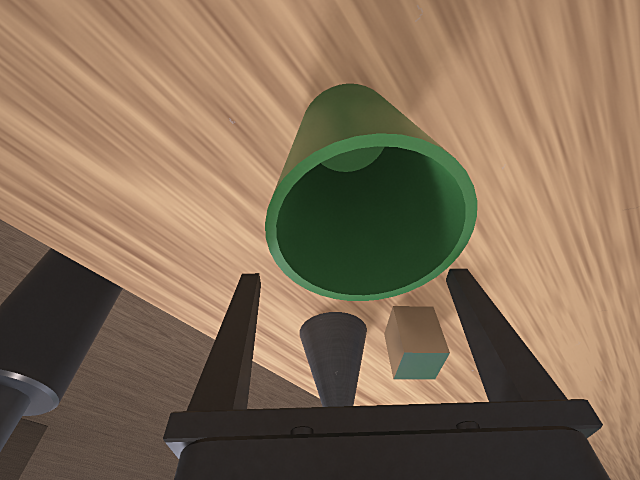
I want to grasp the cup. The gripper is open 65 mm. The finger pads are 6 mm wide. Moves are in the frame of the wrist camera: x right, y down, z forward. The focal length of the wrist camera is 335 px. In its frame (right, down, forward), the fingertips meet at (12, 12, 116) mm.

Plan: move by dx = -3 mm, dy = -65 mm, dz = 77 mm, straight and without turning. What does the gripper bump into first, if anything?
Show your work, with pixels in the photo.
Path of the gripper's tip: (354, 276) to (335, 148)
Height above the table: 84 mm to -17 mm
After 3 mm, a finger hits the cup at (448, 267).
Answer: The cup

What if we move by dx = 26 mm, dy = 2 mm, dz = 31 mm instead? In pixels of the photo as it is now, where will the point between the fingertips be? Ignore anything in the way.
(405, 272)

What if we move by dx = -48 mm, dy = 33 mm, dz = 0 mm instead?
(214, 372)

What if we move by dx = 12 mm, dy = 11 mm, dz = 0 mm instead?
(390, 306)

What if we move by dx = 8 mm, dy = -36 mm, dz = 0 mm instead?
(376, 171)

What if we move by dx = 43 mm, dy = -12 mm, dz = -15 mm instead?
(503, 242)

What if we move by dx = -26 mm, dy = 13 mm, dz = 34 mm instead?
(289, 297)

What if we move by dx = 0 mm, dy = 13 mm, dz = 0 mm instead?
(354, 312)
